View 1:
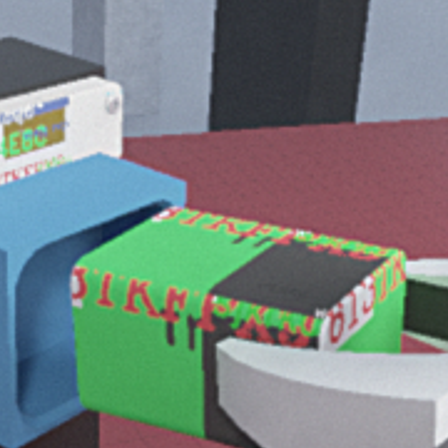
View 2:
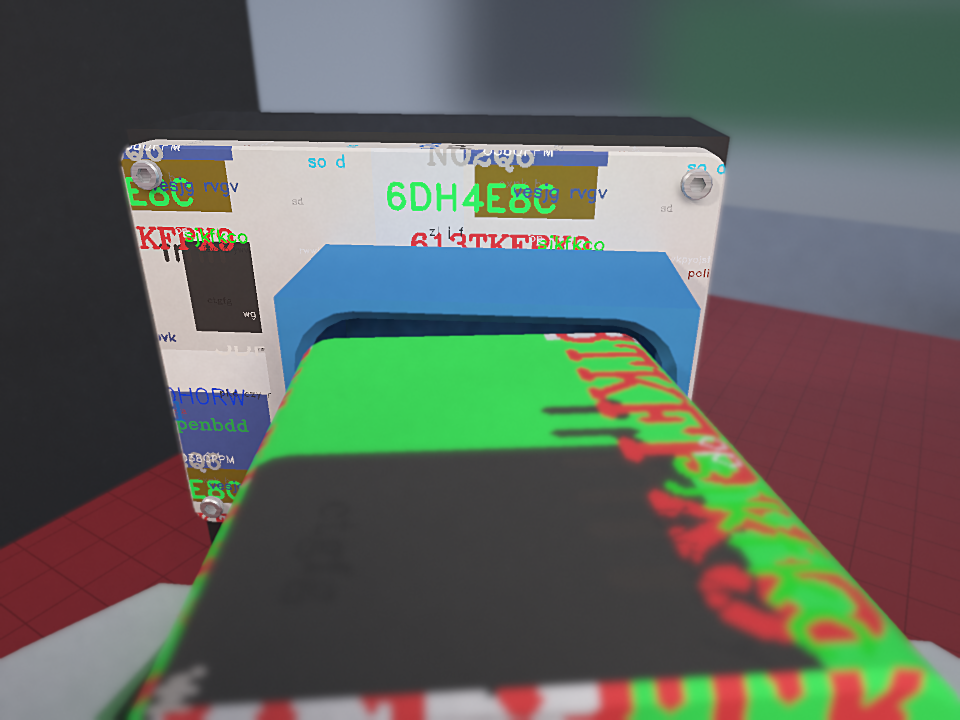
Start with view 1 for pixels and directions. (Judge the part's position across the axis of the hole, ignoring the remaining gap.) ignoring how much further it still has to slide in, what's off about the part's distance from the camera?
it's too close

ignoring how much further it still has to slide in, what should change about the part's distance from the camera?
make it farther

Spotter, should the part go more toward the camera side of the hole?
No

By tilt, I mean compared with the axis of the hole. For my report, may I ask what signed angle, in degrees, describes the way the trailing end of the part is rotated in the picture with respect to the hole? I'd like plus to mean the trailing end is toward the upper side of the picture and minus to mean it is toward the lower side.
+9°

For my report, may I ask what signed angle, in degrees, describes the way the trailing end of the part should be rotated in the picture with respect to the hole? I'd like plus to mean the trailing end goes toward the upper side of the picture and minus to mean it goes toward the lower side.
-9°

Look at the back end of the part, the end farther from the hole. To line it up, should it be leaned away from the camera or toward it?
Toward it

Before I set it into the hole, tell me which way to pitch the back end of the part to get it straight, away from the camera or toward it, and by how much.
Toward the camera by 4°

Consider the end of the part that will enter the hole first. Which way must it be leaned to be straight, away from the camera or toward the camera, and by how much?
Away from the camera, 4°

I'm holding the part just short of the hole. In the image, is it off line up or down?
up

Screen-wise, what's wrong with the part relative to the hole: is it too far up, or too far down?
It's too far up on the screen.
